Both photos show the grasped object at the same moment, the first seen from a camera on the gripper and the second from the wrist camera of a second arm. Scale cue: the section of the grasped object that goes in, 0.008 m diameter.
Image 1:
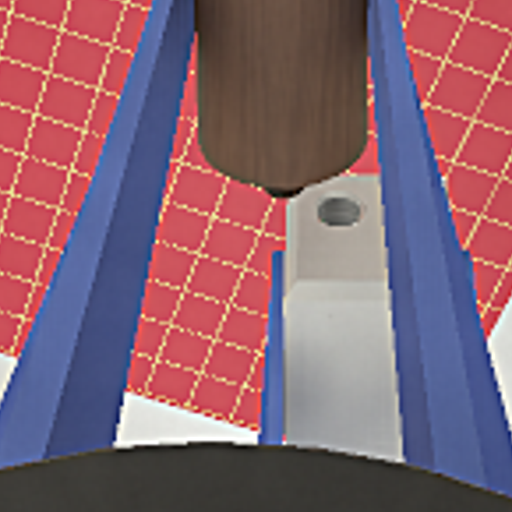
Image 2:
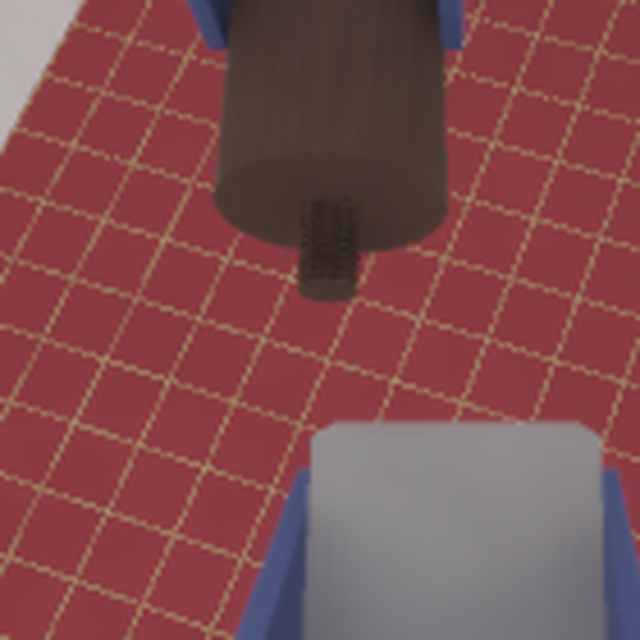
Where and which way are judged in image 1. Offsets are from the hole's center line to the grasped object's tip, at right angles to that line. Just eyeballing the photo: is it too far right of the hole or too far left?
It's too far left.
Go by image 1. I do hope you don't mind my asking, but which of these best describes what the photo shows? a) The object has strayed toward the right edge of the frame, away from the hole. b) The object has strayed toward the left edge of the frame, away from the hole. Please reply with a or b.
b
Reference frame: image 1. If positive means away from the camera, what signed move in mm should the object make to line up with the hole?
+15 mm
